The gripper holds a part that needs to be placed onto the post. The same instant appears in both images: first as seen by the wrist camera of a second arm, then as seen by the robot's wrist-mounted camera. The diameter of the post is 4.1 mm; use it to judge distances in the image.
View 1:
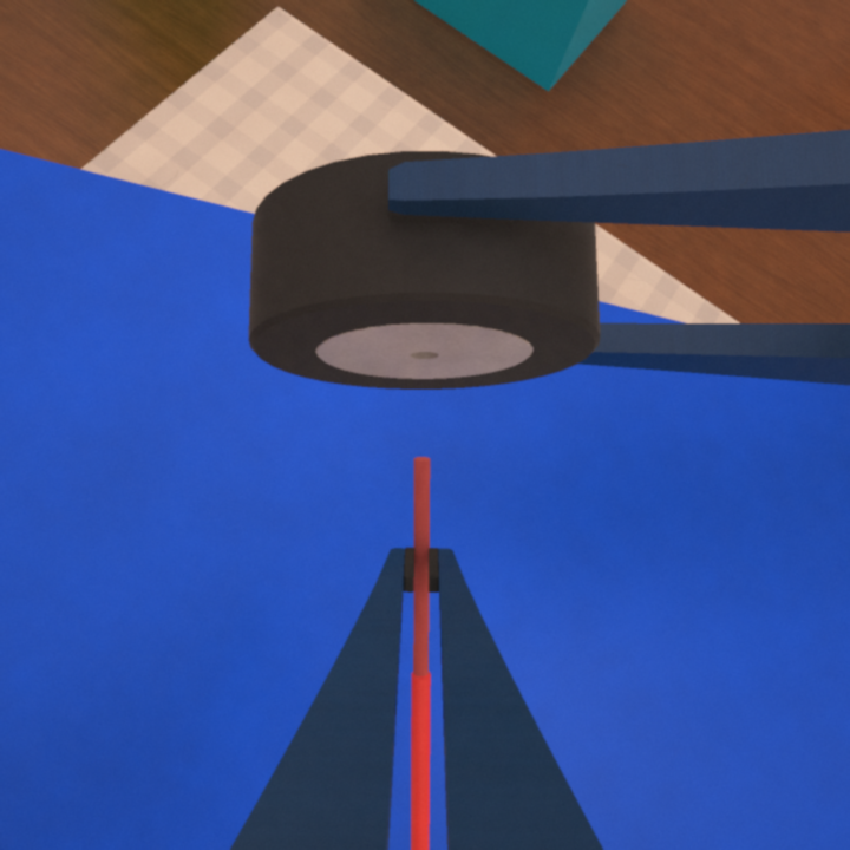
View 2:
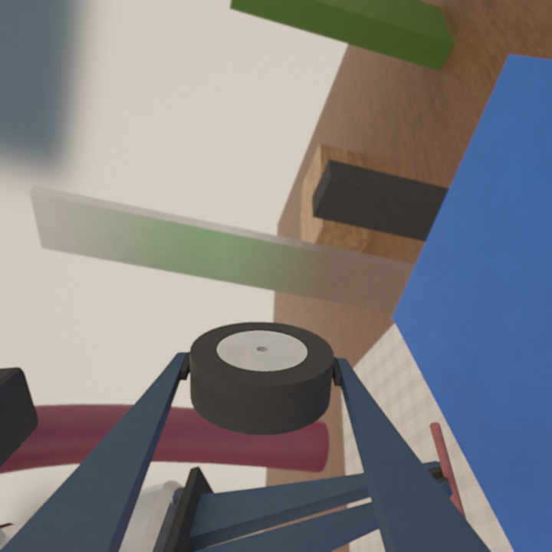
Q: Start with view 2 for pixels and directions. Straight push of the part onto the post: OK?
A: Not yet. Swing the part's rear end 21 degrees left, pivoting on its leading end. Move the part 60.7 mm right and 5.5 mm closer to the camera. Then guide it straight on.
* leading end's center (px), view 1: [424, 355]
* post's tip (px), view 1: [422, 458]
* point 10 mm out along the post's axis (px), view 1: [422, 420]
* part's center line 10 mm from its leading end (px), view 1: [424, 294]
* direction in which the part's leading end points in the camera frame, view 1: [0.01, 0.99, -0.16]
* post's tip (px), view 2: [434, 425]
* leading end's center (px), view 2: [260, 393]
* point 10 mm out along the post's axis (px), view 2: [428, 404]
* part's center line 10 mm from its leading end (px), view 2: [261, 371]
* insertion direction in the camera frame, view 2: [0.32, 0.91, 0.27]
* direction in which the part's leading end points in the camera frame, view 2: [-0.05, 0.96, 0.29]
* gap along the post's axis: 33.5 mm
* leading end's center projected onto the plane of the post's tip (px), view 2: [287, 462]
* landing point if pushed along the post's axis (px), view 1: [423, 553]
